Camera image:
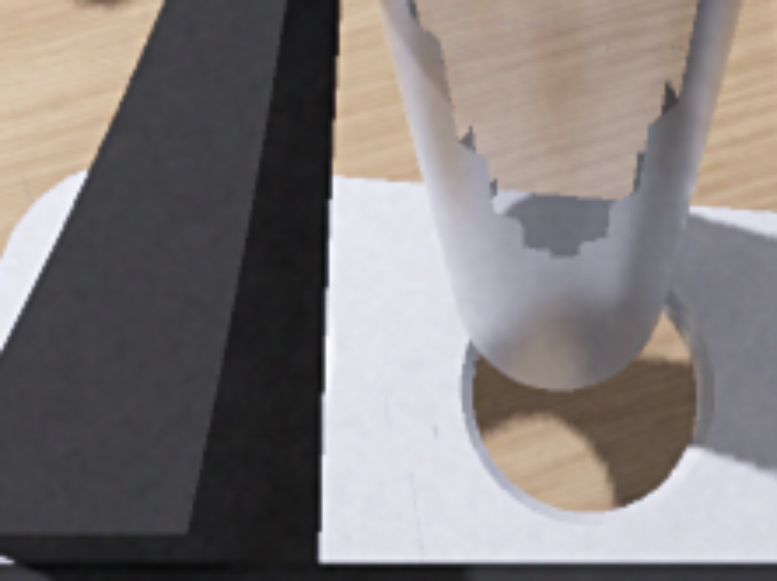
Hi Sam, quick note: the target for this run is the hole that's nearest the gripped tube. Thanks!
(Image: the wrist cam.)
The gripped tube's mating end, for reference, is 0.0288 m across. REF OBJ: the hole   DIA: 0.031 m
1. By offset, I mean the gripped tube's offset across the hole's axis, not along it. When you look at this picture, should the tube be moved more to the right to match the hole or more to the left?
right
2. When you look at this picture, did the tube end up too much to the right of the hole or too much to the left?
left
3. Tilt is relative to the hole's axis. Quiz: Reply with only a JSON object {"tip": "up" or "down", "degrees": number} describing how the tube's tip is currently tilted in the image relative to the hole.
{"tip": "down", "degrees": 2}
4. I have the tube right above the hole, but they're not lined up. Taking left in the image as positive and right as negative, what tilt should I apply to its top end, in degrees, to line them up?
-3°
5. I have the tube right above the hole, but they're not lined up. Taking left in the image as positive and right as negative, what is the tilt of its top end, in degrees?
3°
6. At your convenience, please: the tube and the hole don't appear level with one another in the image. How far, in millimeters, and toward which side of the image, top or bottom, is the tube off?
Toward the top, 13.1 mm
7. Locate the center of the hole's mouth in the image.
(587, 385)
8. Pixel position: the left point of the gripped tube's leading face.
(465, 280)
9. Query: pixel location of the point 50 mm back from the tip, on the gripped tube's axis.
(560, 164)
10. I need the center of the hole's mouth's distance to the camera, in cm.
21.0 cm
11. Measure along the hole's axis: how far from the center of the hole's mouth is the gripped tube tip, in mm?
Can't tell exactly when looking along the axis: probably 0 to 17 mm. A look from the side would help.
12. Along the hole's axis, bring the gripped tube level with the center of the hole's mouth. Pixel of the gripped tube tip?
(559, 283)
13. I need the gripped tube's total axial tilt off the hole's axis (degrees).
3°
